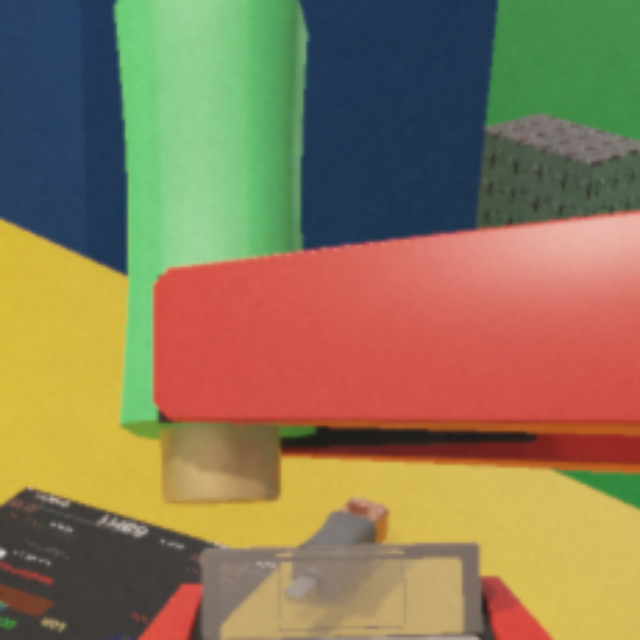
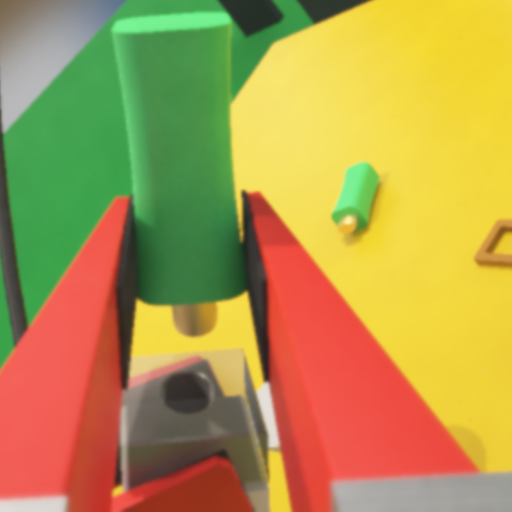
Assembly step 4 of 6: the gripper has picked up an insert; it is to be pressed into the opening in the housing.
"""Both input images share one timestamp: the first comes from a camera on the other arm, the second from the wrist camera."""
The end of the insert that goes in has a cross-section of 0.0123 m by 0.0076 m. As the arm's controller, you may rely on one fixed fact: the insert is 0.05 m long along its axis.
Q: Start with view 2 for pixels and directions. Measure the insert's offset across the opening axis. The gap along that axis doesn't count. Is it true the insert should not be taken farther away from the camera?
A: Yes

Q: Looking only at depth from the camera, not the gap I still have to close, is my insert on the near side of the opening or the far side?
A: It's on the far side.

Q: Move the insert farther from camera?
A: No

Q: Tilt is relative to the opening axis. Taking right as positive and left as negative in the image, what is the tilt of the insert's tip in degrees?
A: 2.1°

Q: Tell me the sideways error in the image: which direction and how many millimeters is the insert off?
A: Right, 1.8 mm

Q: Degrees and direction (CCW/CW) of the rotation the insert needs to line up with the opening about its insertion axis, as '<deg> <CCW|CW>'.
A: 3.8 CCW

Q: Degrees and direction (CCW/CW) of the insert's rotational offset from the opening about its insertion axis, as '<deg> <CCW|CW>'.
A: 3.8 CW
